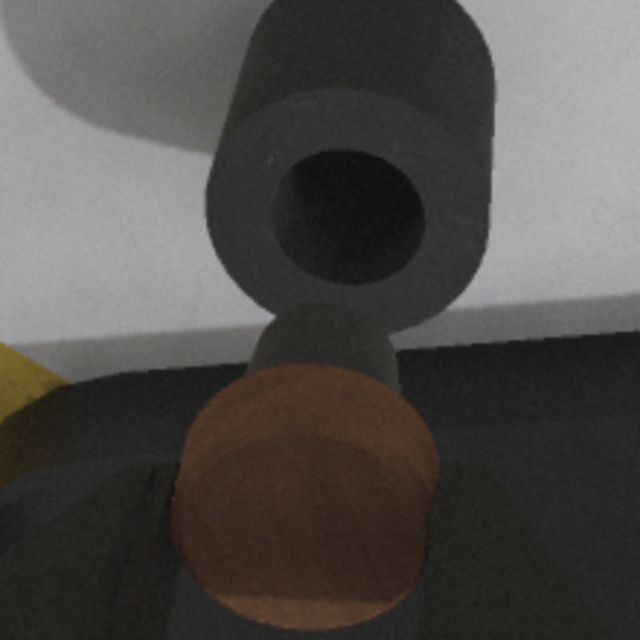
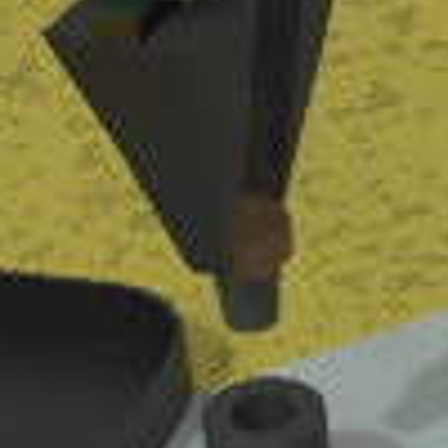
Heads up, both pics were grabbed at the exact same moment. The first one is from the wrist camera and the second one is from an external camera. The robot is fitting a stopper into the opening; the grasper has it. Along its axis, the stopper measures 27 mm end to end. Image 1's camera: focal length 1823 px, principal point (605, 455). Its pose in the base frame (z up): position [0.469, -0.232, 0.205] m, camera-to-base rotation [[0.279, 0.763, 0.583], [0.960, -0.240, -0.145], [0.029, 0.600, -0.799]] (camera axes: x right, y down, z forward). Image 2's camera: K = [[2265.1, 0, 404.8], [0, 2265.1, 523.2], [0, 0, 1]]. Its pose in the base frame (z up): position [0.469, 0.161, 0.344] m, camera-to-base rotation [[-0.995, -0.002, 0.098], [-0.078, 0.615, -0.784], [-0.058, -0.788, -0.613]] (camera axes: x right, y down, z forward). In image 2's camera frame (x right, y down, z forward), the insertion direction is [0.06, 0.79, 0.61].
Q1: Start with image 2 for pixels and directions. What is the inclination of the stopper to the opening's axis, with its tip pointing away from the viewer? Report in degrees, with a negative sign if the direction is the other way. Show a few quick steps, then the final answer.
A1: Tip at (251, 316)
20 mm back along its center line: (244, 244)
If it were straight, that would be at (242, 242)
The difference has a component of 2.0 px toward the viewer
At about 2.24 px/mm, that's 2.0 / 2.24 = 0.9 mm
Its tail end leans asin(0.9 / 20) = 3° that way, so its tip points away from the viewer
Final answer: +3
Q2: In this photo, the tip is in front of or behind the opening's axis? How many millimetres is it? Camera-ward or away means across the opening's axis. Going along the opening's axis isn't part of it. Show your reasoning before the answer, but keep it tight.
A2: Image 2: tip at (251, 316), opening at (263, 412)
Image 1: tip at (326, 362), opening at (348, 218)
Let g be the gap along the axis, d the offset away from image 2's camera, and s the offset to the right in image 2
s ≈ -0.2 mm
In image 2 it looks 22.5 mm out along the axis: 0.82 g + 0.57 d = 22.5
In image 1 it looks 0.2 mm across the axis (right is positive): -0.76 d - 0.65 s = 0.2
Solving: g = 27.5 mm, d = -0.1 mm
Final answer: 0.1 mm in front
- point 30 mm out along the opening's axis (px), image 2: (250, 306)
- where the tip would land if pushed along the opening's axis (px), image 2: (262, 412)
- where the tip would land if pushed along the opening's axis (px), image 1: (350, 219)
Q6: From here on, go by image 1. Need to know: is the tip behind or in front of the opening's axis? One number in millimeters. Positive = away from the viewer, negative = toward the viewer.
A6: 0.0
